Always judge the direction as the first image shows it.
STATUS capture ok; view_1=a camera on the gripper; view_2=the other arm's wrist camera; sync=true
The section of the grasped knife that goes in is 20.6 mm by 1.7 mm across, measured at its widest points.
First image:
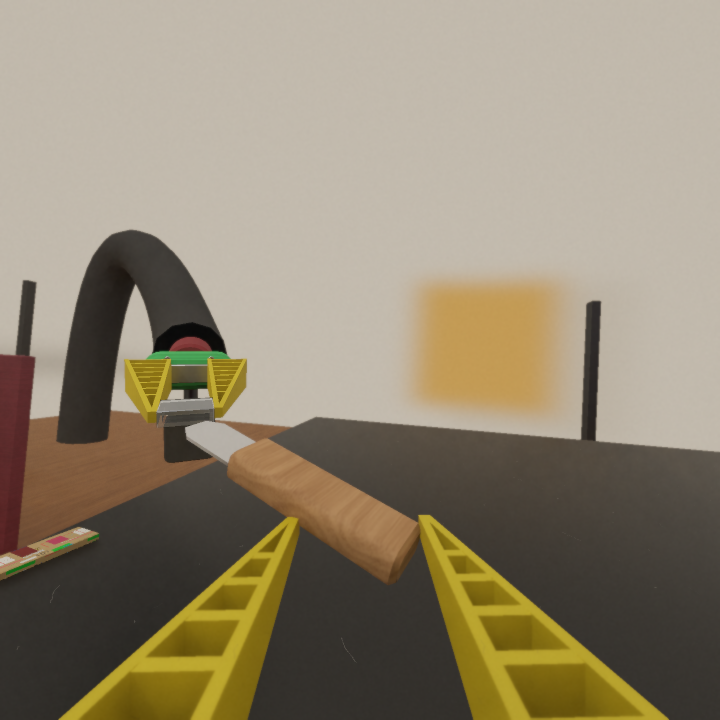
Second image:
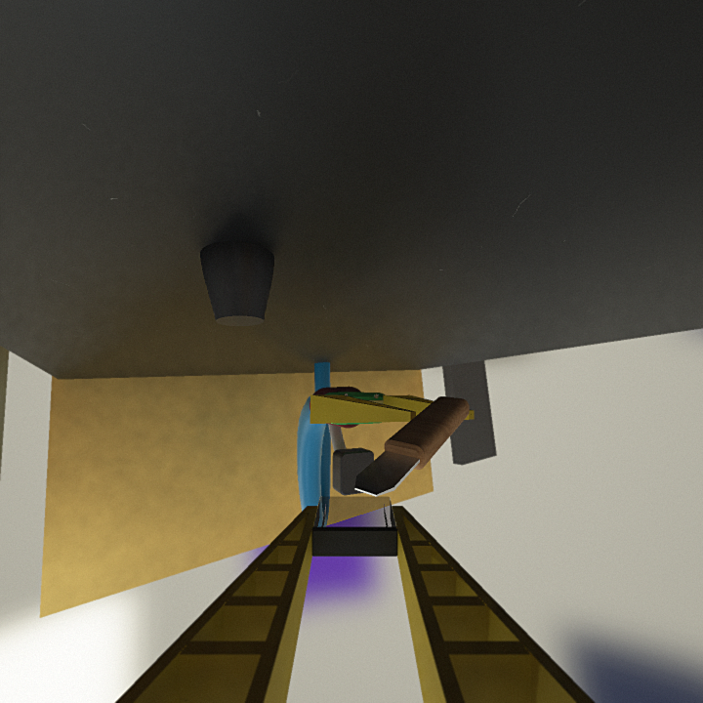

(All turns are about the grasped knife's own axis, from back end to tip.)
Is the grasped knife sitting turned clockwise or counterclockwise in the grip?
Clockwise
